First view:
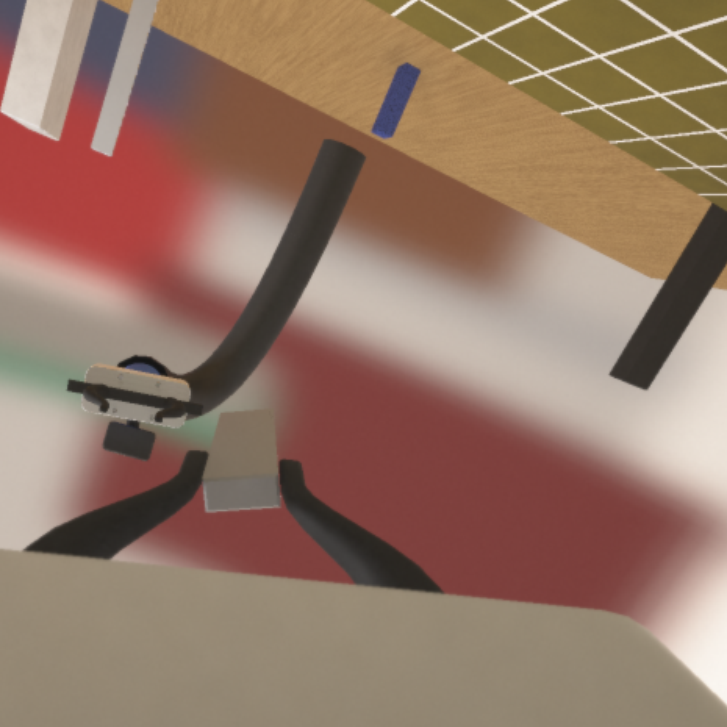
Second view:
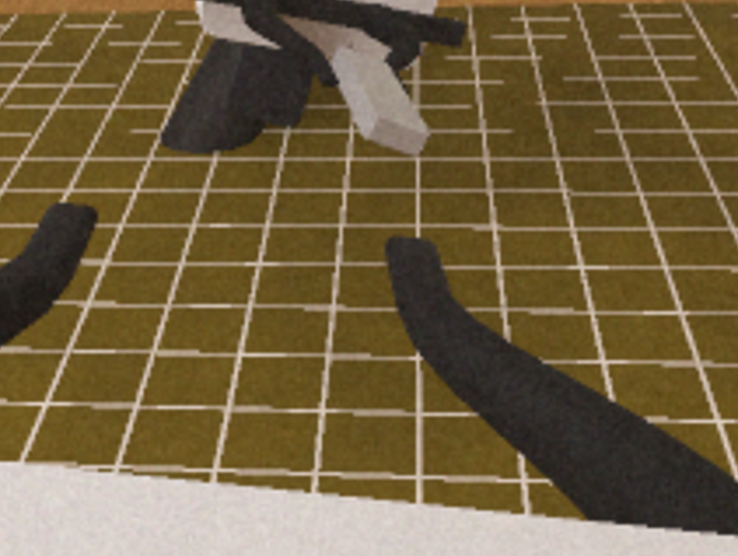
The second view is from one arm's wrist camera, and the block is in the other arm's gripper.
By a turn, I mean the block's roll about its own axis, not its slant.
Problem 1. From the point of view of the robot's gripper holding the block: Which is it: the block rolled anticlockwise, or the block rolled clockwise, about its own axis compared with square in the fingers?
Anticlockwise
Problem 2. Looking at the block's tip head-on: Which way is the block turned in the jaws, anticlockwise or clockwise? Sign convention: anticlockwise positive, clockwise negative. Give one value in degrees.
-10.5
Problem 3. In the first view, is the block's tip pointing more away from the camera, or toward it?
Away
